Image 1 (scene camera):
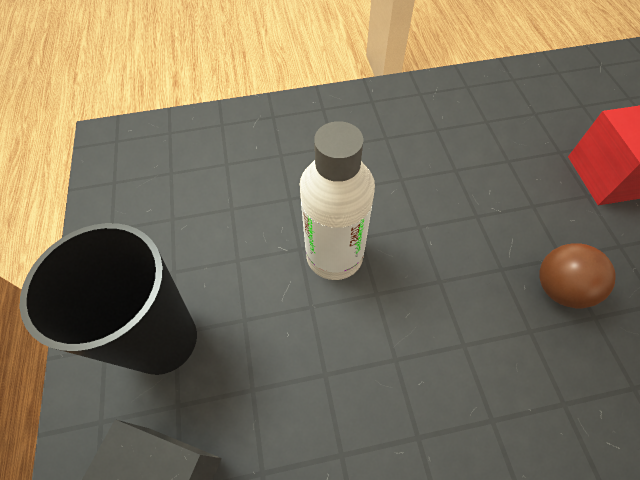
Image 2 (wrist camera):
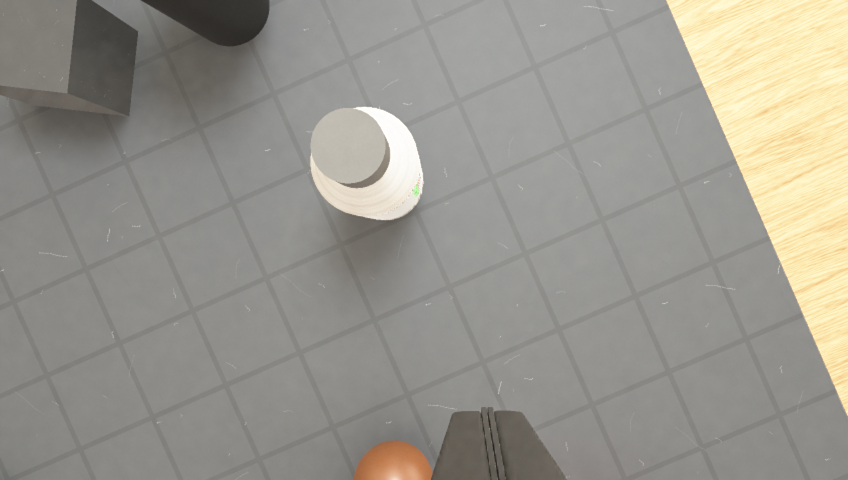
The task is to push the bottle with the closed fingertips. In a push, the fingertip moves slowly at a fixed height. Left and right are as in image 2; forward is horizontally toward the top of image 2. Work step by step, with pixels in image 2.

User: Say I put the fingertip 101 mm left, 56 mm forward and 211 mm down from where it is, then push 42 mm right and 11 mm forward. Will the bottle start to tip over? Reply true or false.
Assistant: Center of mass: [374, 171]
Path: [291, 204] to [358, 187]
The push is 13 mm up, and the edge of the base is 25 mm past the center of mass.
Tipping takes table friction over about 1.9, and most tables have less.
Answer: false
